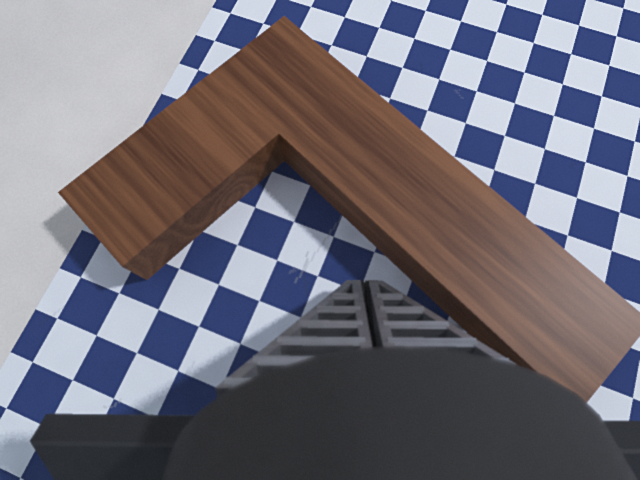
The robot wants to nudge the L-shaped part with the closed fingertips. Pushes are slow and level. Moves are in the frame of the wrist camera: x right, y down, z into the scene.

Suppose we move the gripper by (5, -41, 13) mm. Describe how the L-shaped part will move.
It slides, and turns counterclockwise by about 25° (seen from above).
